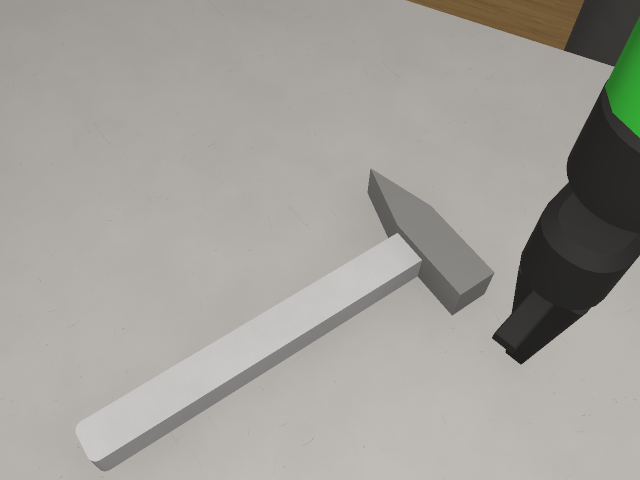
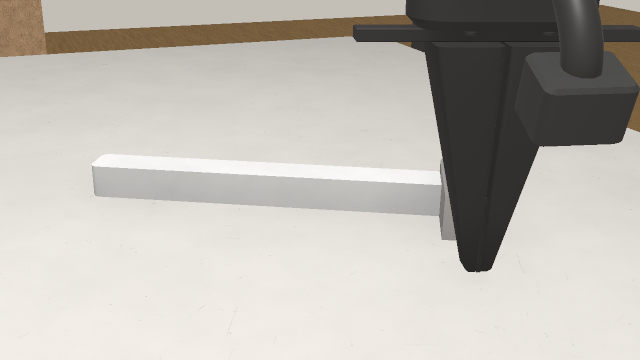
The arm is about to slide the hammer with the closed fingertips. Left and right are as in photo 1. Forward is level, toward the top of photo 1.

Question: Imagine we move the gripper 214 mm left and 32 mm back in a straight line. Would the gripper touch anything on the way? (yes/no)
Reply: yes
